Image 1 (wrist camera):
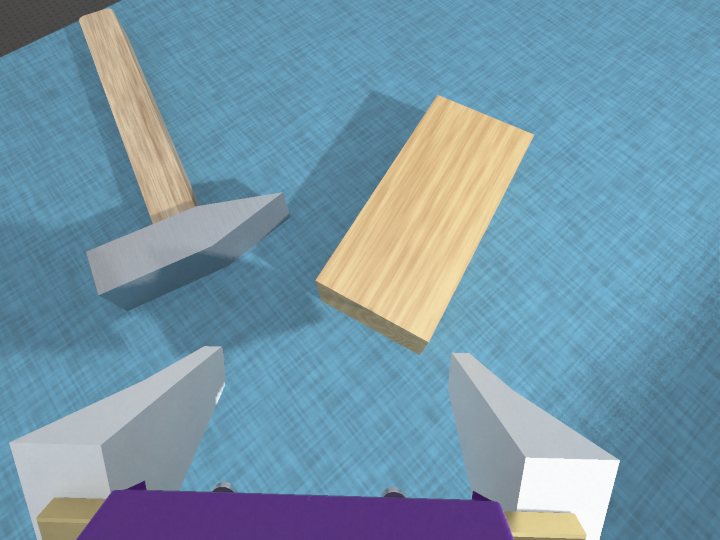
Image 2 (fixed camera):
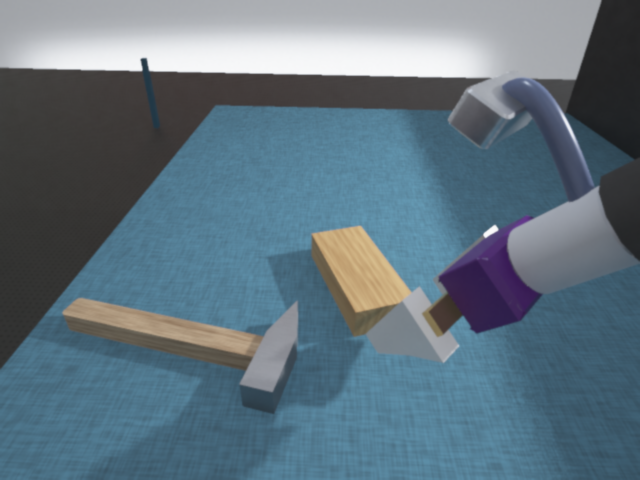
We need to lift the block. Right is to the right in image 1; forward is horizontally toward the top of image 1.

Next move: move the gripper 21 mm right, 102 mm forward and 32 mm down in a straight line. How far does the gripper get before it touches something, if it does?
About 58 mm
